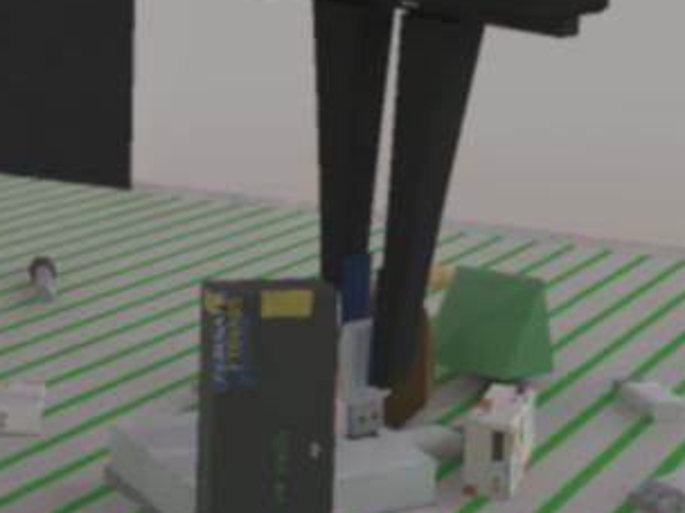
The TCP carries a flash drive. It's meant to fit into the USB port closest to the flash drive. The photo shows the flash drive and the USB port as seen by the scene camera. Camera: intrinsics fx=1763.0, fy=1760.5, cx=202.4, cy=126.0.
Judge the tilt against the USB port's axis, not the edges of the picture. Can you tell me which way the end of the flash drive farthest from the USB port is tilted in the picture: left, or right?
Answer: Left

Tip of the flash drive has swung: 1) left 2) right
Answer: 2
